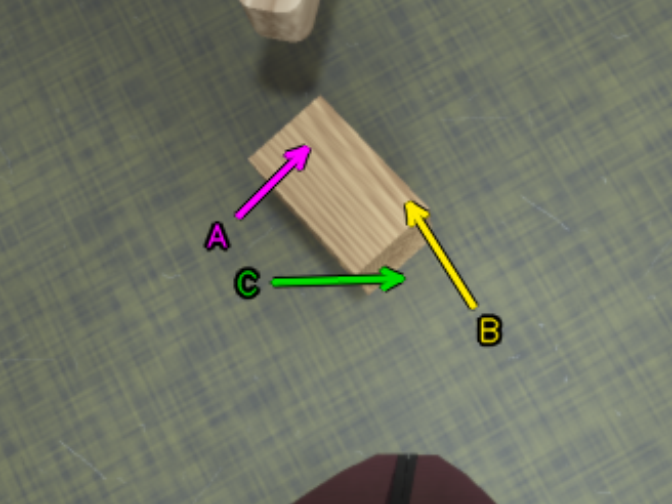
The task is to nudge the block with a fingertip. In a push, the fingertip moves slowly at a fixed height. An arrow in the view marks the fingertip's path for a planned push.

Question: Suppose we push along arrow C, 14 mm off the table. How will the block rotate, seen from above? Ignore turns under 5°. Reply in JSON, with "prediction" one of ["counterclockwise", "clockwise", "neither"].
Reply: {"prediction": "counterclockwise"}
